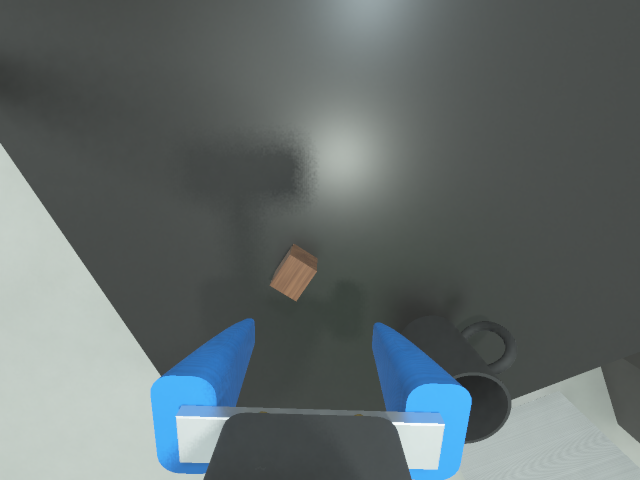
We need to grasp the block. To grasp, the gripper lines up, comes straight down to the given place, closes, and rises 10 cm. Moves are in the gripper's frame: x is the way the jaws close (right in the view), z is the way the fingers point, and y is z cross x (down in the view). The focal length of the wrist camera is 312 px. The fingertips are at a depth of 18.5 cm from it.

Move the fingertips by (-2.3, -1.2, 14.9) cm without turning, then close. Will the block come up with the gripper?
No

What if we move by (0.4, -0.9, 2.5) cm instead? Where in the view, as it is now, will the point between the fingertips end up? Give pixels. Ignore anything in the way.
(321, 301)

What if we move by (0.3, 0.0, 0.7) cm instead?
(318, 327)
